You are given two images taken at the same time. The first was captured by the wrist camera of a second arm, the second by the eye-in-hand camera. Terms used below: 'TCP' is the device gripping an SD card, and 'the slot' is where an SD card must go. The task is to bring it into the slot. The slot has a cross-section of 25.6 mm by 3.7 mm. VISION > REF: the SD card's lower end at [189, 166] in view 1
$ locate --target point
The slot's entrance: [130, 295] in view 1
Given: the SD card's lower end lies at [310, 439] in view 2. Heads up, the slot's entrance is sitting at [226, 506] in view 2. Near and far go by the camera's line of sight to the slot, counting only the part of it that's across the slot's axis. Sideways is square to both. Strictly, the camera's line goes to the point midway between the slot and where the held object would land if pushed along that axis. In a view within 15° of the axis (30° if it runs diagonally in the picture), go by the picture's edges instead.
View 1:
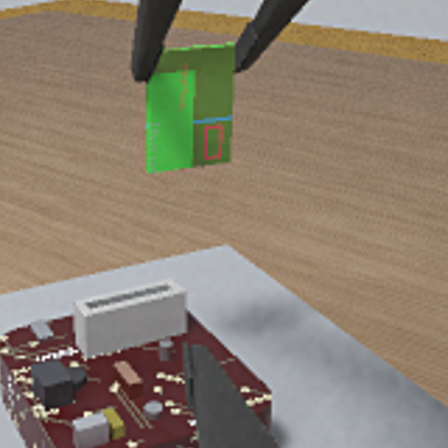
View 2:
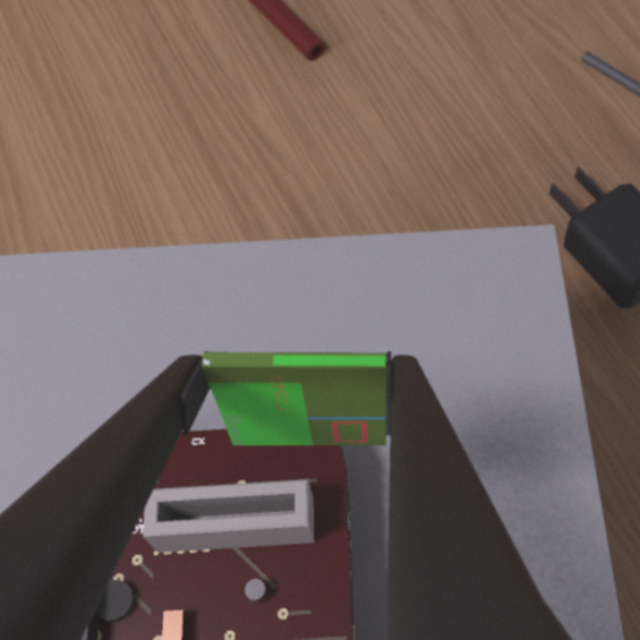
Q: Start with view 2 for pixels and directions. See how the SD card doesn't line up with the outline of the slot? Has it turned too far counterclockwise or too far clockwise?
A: clockwise
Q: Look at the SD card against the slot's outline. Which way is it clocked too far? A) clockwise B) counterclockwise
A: A
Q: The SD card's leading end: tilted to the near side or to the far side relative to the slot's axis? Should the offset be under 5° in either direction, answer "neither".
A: neither
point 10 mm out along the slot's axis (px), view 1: [129, 263]
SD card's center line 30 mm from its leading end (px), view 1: [191, 55]
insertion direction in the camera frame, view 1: [0.01, 0.92, 0.40]
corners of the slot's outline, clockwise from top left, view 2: [158, 501], [295, 492], [295, 512], [156, 521]
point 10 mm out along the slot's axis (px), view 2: [218, 492]
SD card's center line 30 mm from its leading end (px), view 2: [295, 365]
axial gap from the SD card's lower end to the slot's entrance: 34.7 mm
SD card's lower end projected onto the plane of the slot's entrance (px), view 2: [324, 498]
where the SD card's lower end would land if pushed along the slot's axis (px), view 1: [187, 281]
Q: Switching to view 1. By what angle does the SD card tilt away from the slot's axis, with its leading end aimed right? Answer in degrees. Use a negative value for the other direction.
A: 0
